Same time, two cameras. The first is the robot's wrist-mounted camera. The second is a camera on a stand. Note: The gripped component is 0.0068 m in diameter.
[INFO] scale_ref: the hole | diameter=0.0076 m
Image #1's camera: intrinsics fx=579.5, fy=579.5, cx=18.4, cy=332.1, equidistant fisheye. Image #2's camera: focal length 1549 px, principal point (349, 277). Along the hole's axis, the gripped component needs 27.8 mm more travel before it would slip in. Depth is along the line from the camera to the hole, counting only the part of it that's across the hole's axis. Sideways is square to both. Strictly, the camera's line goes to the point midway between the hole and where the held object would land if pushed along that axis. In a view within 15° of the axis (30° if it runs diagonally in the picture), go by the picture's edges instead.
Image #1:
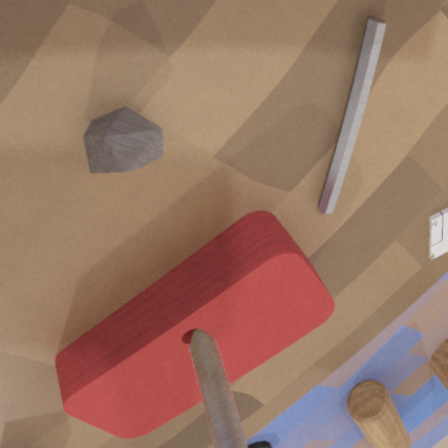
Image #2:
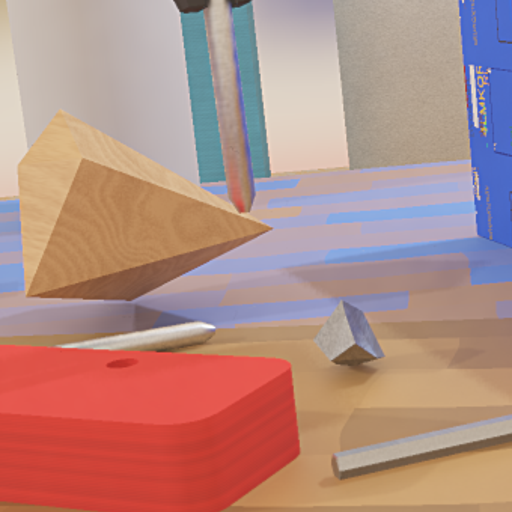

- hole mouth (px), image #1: (192, 336)
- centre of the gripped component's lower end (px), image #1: (198, 332)
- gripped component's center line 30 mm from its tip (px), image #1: (229, 441)
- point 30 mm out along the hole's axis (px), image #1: (222, 414)
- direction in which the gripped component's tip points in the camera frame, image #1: [-0.03, -0.75, 0.65]
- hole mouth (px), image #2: (122, 363)
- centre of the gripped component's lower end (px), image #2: (244, 212)
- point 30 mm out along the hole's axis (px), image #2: (105, 236)
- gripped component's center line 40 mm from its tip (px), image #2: (222, 46)
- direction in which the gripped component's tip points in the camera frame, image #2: [0.12, 0.98, 0.15]
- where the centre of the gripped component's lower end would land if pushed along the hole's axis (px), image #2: (256, 323)
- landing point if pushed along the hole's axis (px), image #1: (166, 254)
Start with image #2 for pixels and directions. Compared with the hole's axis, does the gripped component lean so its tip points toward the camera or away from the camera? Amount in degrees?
toward, 4.5°
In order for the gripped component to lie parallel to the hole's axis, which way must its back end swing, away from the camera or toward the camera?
toward
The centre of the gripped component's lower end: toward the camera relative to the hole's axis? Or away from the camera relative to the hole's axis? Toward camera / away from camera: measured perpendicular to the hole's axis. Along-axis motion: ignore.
away
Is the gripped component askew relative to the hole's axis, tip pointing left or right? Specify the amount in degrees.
right, 0.8°
